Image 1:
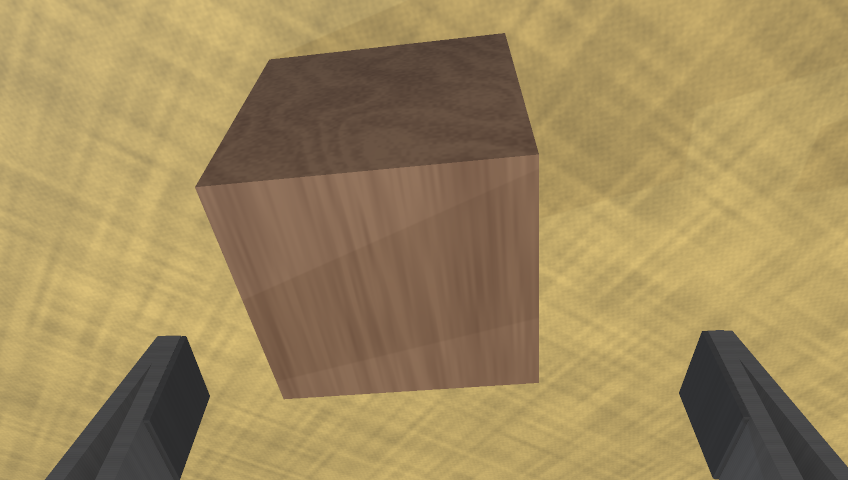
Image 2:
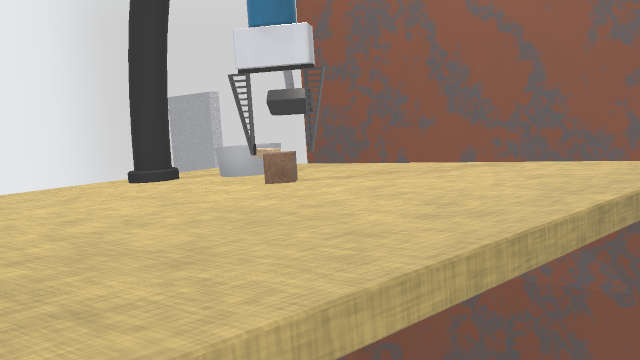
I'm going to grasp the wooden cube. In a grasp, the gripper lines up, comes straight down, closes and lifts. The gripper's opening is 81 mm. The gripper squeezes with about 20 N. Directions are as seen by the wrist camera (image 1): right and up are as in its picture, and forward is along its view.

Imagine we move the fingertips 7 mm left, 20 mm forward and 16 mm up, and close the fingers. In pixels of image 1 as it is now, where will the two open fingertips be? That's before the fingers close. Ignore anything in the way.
(202, 264) and (606, 259)

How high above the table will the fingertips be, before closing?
17 mm

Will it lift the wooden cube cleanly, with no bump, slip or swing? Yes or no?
Yes

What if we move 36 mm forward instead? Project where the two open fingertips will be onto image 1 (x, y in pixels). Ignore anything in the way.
(258, 333) and (617, 329)

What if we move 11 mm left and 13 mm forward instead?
(167, 352) and (597, 348)

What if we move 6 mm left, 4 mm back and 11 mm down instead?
(153, 441) and (663, 439)

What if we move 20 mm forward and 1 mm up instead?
(237, 341) and (643, 337)

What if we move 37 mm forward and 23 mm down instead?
(259, 435) and (616, 433)

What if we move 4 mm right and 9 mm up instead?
(226, 315) and (716, 309)
